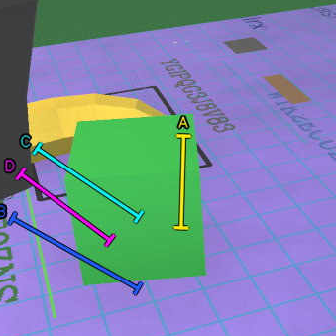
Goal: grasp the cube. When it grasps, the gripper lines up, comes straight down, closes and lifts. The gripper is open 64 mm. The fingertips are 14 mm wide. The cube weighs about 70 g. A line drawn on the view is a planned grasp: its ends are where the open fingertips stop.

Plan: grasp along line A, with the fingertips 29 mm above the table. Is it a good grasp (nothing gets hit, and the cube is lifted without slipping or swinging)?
Yes.
